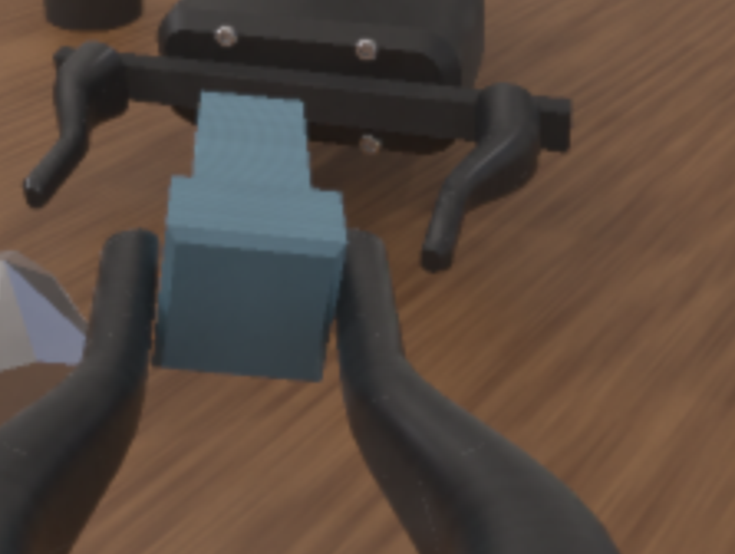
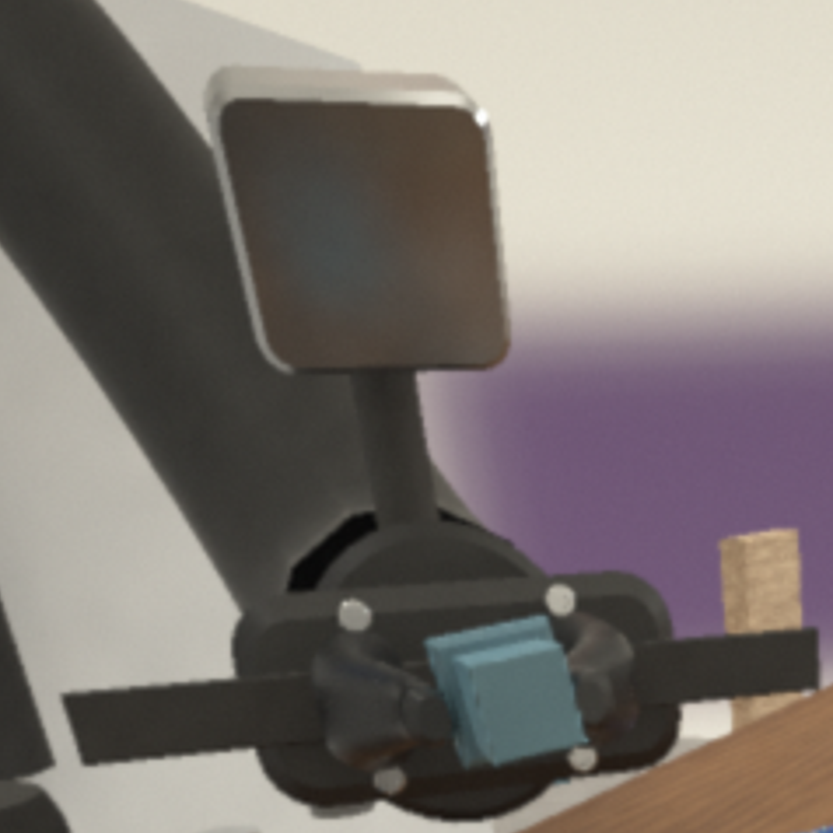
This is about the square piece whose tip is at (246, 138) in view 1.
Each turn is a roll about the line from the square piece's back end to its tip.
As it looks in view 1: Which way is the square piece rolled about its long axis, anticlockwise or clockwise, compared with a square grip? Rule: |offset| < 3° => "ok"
clockwise
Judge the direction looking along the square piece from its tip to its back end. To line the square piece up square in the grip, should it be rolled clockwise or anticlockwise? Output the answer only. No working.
clockwise
